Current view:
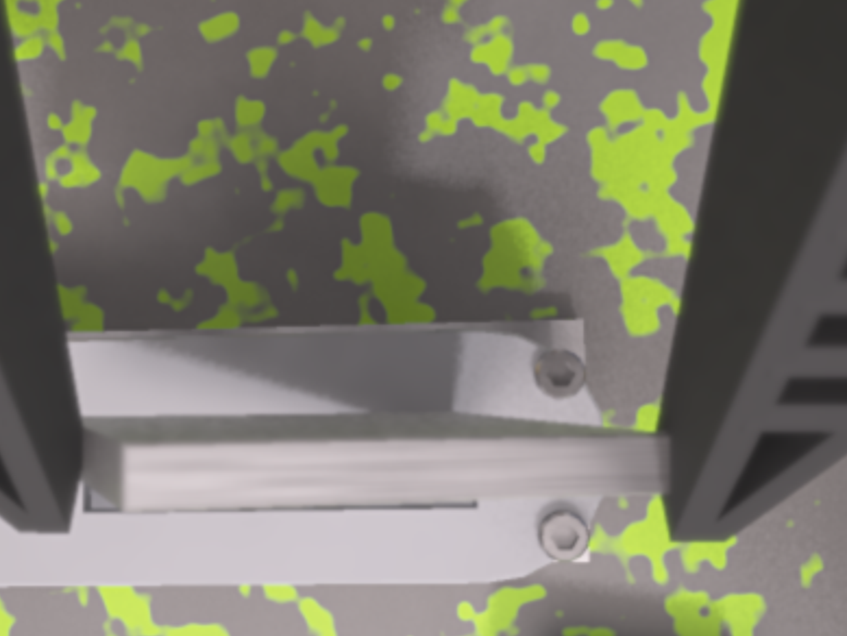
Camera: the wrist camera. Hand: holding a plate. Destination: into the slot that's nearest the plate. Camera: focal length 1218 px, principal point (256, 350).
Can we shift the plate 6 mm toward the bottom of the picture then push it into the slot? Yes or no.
No. Tilt the plate's rear end 21° to the left, pivoting on its leading end. Then make that move, and slide it straight in.
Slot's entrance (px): (276, 484)
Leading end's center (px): (265, 436)
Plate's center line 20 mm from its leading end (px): (325, 449)
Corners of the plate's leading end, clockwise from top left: (58, 416), (455, 411), (455, 454), (58, 463)
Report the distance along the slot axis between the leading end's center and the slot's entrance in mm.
Can't tell exactly from nearly end-on: about 7 to 22 mm. A look from the side would settle it.
